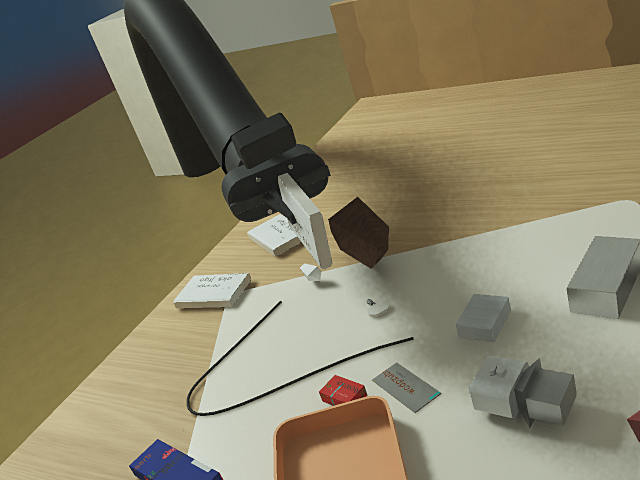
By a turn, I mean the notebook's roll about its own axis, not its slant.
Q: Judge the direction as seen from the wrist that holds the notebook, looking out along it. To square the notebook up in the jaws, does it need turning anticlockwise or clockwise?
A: Clockwise
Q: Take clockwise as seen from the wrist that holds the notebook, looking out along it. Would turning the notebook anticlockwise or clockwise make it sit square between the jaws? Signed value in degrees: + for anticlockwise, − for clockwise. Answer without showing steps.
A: -4.0
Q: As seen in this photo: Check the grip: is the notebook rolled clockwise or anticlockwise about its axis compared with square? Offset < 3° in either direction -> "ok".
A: Clockwise
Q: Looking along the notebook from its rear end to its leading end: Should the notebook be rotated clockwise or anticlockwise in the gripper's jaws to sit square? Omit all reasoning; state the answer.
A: Clockwise
